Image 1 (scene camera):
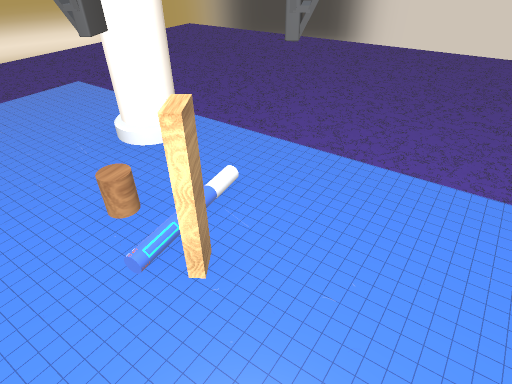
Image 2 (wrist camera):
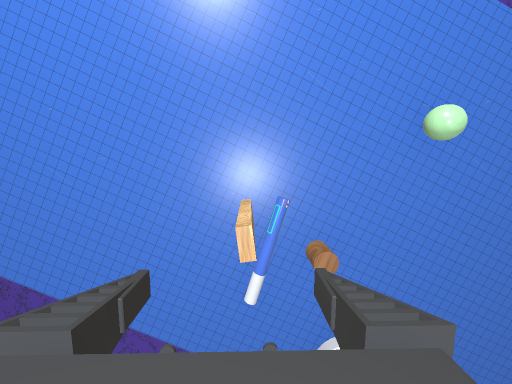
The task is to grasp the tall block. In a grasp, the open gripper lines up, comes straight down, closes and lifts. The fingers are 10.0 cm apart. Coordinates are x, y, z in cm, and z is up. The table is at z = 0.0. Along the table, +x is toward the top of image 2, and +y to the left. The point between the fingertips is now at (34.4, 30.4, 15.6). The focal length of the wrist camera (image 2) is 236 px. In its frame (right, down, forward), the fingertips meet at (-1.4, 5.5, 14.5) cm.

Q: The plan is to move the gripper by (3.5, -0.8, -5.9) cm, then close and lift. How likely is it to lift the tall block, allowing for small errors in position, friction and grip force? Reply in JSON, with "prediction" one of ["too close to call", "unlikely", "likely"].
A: {"prediction": "too close to call"}
